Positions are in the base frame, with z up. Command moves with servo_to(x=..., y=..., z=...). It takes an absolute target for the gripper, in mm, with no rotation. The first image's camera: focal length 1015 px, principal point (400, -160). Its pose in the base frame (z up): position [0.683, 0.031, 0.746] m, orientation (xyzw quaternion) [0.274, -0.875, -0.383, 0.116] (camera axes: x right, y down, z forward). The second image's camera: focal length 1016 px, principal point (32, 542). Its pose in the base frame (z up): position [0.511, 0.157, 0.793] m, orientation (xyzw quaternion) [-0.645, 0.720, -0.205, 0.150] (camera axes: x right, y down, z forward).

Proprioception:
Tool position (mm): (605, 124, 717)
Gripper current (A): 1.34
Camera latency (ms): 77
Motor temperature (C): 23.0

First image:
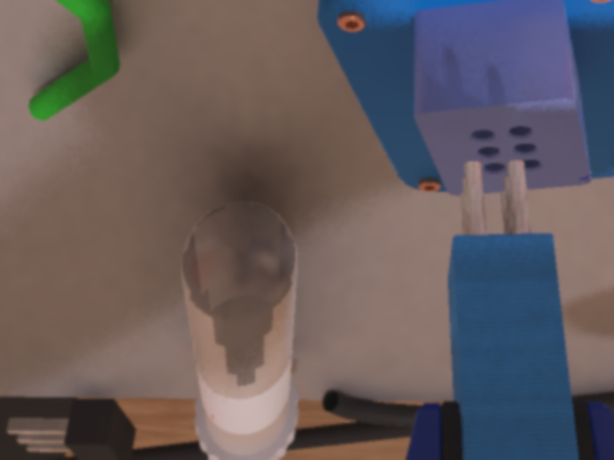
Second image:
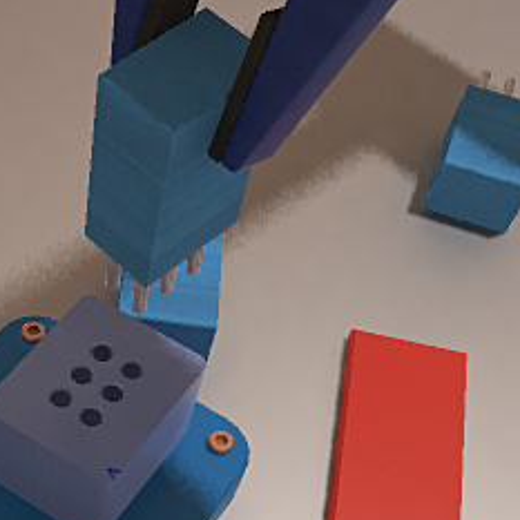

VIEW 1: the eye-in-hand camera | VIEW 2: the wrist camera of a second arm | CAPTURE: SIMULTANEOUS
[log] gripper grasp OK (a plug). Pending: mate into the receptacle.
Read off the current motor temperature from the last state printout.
23.0 C
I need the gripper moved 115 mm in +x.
servo_to(x=720, y=124, z=717)
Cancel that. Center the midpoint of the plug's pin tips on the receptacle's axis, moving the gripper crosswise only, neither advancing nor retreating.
servo_to(x=595, y=132, z=717)
